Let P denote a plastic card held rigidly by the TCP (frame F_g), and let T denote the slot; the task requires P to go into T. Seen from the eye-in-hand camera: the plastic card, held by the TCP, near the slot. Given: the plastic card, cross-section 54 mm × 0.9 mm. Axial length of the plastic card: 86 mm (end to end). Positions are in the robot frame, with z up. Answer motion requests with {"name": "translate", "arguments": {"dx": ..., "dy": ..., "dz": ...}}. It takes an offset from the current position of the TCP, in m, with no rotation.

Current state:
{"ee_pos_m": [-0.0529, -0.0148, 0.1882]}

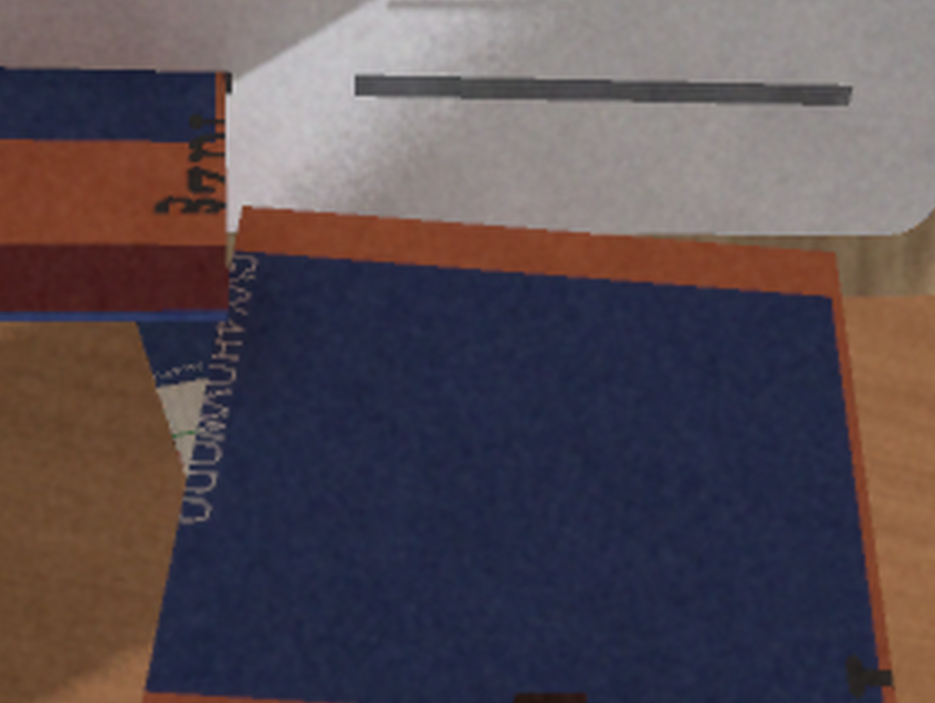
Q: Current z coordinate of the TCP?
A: 0.1882 m

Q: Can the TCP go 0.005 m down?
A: {"name": "translate", "arguments": {"dx": 0.0000, "dy": 0.0000, "dz": -0.0050}}
